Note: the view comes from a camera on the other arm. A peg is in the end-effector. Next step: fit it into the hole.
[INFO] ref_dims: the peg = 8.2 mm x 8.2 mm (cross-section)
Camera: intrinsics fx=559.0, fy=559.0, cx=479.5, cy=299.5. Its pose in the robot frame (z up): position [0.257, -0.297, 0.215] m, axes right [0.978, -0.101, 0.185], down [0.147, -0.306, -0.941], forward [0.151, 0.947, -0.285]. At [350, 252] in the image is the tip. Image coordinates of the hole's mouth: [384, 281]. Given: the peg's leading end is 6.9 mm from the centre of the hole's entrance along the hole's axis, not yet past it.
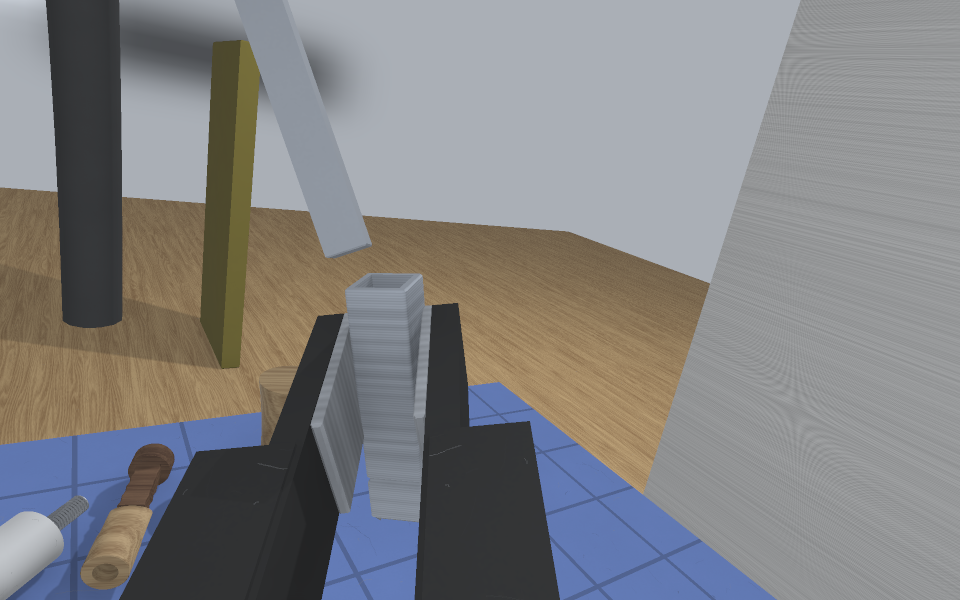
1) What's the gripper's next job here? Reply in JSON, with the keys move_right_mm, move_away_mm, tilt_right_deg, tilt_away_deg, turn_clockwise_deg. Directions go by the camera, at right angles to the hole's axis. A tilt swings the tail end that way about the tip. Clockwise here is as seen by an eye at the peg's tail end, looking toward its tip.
{"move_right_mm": 6.2, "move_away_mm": 1.0, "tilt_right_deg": 13, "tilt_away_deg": -16, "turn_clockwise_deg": 17}
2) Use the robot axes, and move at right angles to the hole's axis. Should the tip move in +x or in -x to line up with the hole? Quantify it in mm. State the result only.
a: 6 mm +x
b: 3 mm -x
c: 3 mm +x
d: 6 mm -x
a
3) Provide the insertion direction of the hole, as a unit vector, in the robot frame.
[0.22, 0.00, -0.97]
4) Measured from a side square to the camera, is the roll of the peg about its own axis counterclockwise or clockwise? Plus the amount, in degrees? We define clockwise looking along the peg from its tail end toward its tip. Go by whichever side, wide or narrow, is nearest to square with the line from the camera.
9° clockwise
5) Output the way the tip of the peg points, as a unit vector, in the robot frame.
[0.46, -0.24, -0.86]
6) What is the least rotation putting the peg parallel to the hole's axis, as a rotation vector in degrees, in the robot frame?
[14, 15, 3]
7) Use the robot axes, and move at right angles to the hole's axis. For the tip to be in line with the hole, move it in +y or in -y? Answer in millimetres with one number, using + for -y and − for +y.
-2
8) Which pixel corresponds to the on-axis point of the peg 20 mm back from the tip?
[315, 153]
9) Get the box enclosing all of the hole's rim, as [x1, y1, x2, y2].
[354, 274, 413, 288]
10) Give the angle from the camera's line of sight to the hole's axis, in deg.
74
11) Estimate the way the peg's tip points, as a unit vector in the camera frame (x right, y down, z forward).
[0.31, 0.95, 0.08]
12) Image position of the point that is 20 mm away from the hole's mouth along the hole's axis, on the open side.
[375, 181]
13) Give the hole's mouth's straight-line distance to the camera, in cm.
11.6 cm
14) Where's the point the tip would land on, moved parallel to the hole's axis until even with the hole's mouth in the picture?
[353, 285]
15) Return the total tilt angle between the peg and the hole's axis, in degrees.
21
